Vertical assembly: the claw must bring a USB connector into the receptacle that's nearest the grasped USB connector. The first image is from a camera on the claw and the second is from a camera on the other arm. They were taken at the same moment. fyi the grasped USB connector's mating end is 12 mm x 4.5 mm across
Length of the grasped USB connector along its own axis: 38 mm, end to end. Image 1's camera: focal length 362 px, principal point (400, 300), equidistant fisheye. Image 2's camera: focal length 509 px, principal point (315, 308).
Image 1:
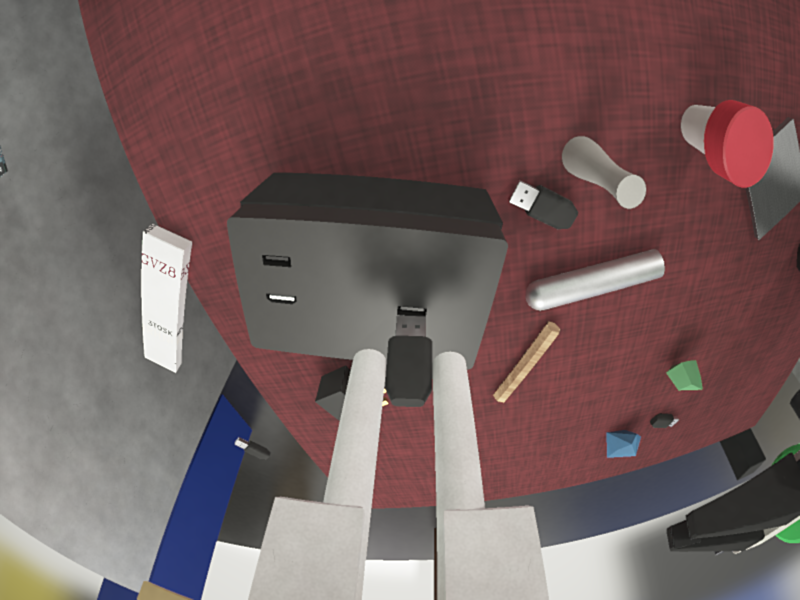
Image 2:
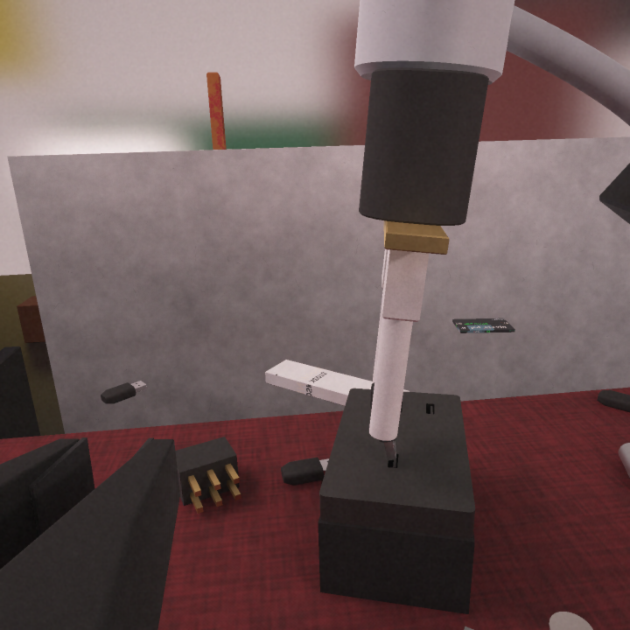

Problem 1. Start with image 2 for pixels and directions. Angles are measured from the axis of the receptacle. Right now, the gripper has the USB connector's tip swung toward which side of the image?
Right

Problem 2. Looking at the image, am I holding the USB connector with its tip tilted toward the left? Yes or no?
No

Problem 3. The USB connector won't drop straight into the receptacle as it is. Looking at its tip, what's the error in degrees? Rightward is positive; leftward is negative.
+11°

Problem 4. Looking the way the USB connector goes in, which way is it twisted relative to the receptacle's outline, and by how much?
Counterclockwise, 5°
